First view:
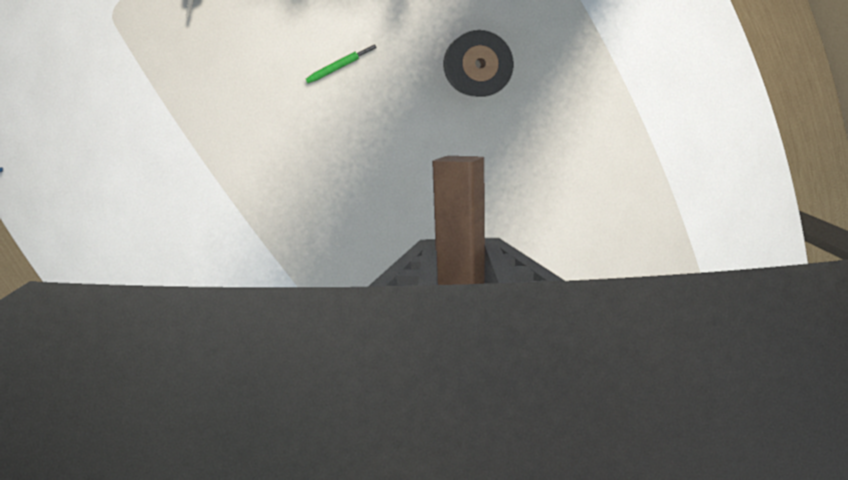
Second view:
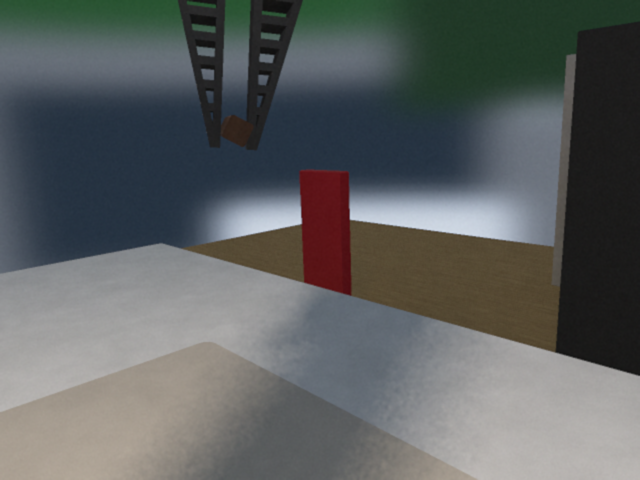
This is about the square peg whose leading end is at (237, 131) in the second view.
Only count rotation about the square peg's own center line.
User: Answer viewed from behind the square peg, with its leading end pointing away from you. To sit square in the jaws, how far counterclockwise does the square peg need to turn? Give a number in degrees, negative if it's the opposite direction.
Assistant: -23.2
